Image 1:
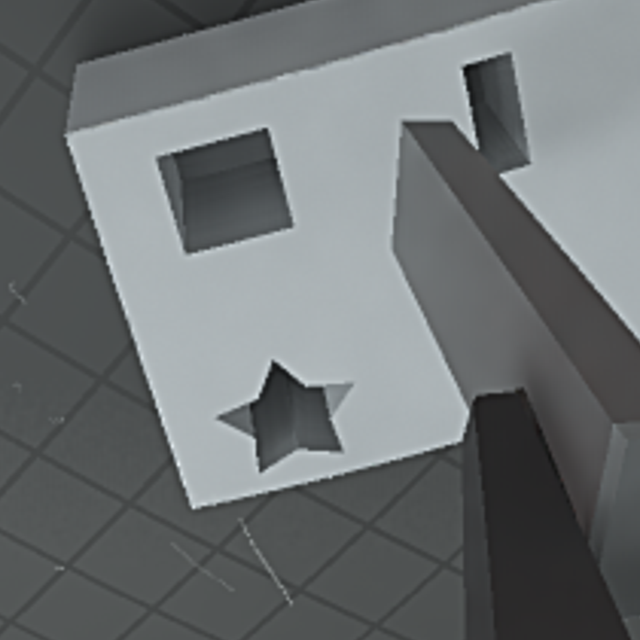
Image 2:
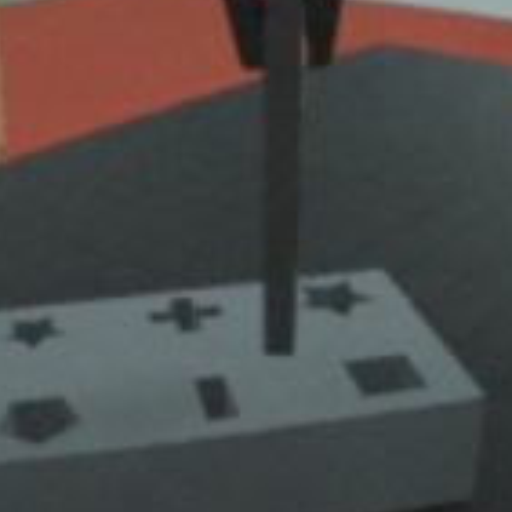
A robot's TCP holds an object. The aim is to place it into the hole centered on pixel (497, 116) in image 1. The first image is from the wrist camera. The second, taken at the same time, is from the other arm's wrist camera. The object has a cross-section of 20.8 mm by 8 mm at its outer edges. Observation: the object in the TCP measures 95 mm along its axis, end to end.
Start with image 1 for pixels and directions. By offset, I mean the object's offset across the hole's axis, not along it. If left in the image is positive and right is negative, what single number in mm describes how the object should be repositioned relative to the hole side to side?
-17.0 mm
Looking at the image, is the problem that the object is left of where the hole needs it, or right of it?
It's left of it.
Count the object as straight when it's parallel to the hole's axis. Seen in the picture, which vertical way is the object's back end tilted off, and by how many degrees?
Up, 6.6°
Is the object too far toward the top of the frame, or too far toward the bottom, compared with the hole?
Too far toward the bottom
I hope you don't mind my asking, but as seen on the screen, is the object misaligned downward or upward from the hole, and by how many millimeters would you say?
Downward, 4.1 mm
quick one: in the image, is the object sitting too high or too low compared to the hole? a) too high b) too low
b
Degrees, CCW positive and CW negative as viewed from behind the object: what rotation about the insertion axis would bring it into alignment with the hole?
16.9°
